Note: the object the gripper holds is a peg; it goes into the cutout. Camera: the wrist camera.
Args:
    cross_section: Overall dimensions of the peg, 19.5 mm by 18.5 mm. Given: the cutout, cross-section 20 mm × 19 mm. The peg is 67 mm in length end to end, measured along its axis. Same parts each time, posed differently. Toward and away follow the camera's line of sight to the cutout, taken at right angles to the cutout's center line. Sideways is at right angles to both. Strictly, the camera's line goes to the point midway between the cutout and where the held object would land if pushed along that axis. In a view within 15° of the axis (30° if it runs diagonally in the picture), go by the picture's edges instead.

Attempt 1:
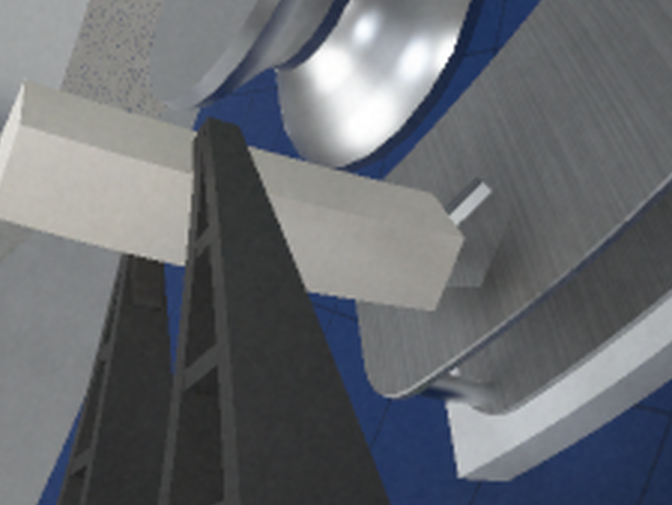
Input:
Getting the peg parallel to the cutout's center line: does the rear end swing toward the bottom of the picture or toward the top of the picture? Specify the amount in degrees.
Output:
6° up
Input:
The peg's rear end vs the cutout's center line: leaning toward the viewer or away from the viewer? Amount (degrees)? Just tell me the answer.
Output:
0°
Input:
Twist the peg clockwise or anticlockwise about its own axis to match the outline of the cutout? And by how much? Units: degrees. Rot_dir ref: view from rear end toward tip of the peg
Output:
3° anticlockwise

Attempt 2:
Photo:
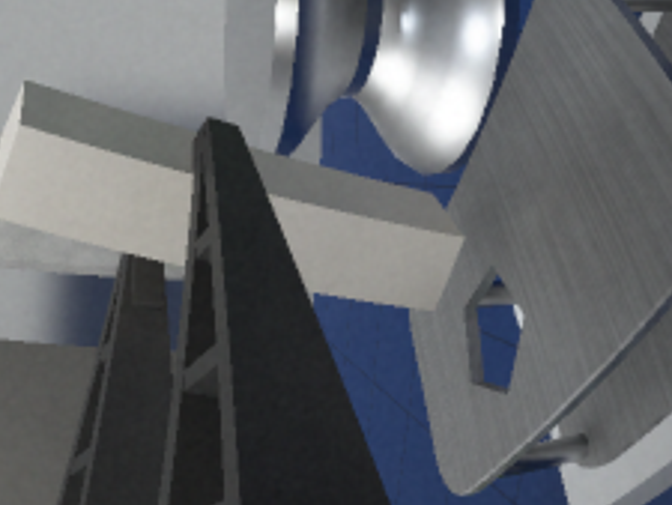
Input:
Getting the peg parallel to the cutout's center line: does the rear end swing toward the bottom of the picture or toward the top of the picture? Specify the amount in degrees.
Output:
10° down
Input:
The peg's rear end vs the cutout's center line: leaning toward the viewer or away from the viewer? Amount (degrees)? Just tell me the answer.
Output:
17° toward
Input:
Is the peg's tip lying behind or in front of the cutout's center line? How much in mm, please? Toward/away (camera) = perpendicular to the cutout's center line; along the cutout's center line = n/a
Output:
9.3 mm behind
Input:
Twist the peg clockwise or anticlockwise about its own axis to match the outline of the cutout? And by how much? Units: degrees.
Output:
2° anticlockwise

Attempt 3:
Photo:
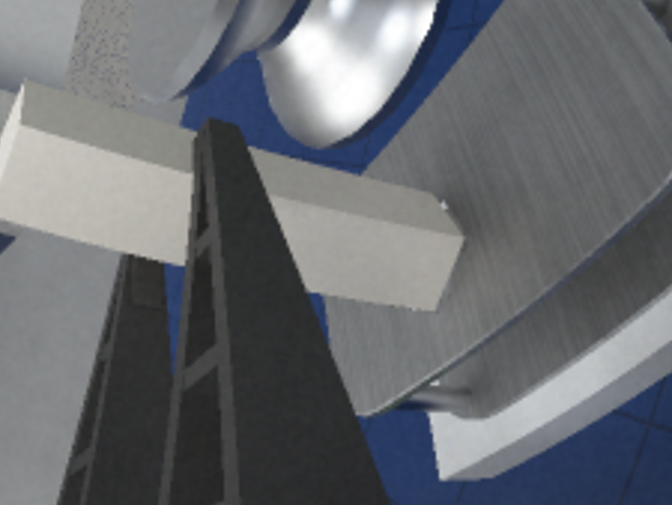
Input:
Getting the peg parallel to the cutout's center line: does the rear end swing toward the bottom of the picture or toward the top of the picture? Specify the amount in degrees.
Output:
0°
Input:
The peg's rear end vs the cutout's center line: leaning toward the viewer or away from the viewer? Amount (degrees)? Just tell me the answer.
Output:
0°
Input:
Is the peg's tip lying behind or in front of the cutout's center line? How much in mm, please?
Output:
0.0 mm
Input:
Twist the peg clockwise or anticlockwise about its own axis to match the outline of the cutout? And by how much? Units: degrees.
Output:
0°
